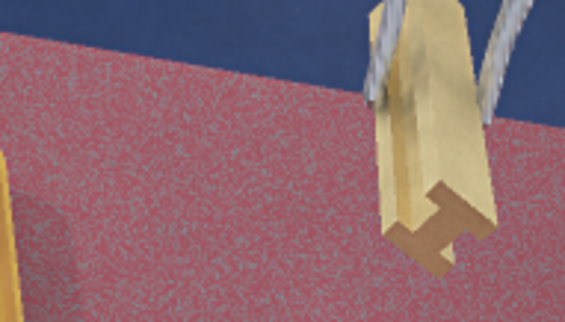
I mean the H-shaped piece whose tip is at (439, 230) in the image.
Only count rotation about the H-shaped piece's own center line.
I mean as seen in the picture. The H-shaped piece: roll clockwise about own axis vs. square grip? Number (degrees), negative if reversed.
28

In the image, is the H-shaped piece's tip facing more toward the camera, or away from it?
toward
